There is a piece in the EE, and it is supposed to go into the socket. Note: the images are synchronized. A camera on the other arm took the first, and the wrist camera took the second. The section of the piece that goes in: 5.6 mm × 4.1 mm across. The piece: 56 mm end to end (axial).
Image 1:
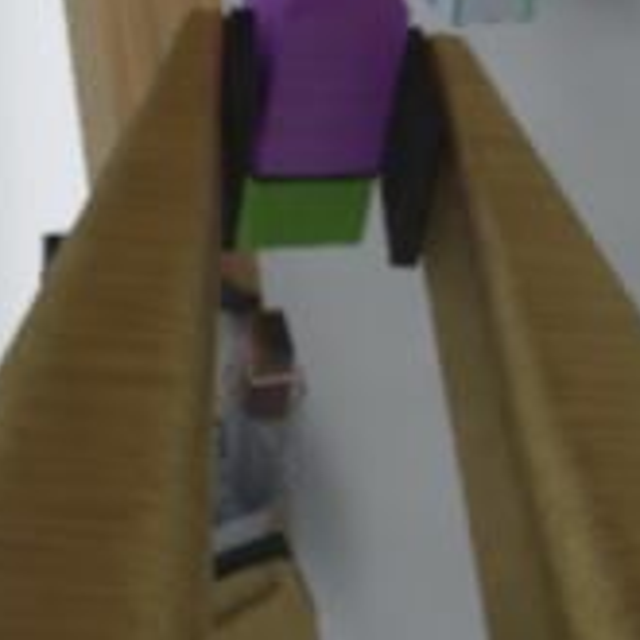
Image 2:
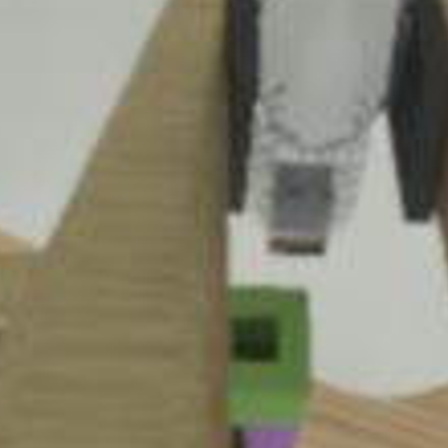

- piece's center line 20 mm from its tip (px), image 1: [255, 467]
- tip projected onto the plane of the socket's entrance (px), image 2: [276, 322]
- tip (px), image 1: [270, 328]
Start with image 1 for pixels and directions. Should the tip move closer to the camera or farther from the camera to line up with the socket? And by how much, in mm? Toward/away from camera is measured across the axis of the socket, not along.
3 mm closer
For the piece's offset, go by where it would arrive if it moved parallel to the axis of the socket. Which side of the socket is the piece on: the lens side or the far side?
the far side
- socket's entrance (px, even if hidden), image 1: [287, 201]
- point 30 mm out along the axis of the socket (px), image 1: [245, 425]
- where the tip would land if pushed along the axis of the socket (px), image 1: [298, 179]
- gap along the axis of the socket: 20 mm
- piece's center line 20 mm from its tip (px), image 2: [315, 122]
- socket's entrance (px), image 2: [248, 337]
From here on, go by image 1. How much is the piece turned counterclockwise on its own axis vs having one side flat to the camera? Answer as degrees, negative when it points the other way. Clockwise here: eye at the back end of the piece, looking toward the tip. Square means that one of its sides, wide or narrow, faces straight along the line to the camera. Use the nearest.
-16
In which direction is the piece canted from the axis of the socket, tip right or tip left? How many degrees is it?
3° left
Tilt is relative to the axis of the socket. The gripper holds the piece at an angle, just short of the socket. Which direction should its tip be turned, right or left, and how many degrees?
Right, 3 degrees
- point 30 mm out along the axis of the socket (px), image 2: [275, 202]
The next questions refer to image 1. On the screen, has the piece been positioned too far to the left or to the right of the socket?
It has been positioned too far to the right.
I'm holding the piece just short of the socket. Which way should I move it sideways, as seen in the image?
Left.
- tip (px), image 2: [295, 237]
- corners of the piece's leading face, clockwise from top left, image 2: [267, 217], [323, 219], [324, 257], [267, 256]
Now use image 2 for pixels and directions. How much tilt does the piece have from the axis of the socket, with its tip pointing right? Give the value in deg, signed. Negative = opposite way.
+2
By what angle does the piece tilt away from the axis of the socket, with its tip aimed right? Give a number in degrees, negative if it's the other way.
+2
